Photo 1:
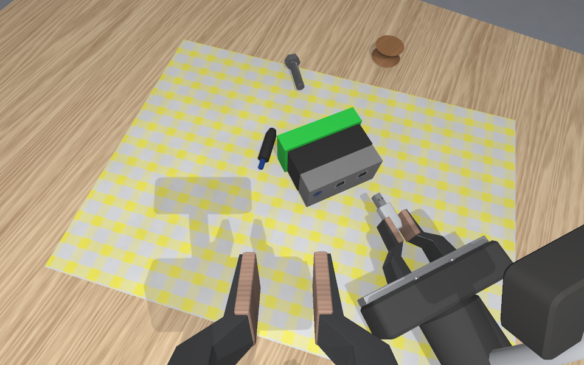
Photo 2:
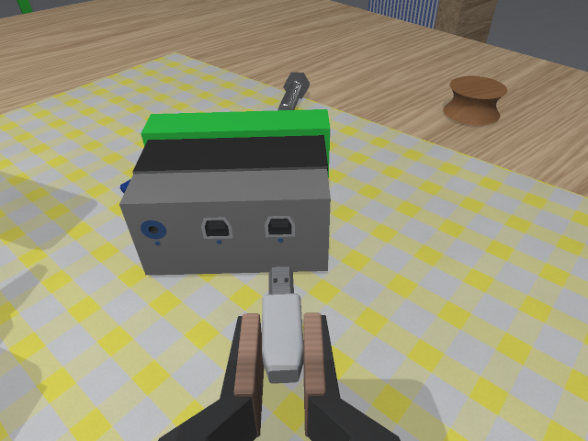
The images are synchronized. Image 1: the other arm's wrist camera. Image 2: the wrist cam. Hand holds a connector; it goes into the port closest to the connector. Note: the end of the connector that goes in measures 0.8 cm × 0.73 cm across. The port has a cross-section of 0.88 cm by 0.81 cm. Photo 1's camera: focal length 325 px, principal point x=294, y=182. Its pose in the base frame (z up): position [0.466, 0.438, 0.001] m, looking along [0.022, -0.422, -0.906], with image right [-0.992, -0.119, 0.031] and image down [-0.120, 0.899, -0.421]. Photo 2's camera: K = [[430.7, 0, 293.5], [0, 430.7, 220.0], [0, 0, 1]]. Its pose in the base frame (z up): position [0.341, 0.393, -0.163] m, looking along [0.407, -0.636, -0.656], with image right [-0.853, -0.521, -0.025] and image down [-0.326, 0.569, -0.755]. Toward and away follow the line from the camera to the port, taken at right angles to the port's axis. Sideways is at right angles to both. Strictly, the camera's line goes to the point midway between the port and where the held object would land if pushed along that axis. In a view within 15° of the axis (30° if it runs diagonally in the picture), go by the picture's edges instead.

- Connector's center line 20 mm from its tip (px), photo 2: x=282, y=325
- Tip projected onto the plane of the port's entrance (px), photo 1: x=363, y=174
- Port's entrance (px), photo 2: x=279, y=226
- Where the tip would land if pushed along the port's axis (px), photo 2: x=281, y=226
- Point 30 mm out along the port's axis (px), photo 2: x=278, y=289
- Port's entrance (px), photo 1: x=362, y=174
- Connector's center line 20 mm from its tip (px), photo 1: x=387, y=214
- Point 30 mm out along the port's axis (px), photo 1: x=379, y=201
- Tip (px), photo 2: x=280, y=273
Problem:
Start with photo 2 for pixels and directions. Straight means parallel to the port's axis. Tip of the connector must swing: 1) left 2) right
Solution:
2
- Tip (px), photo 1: x=375, y=194
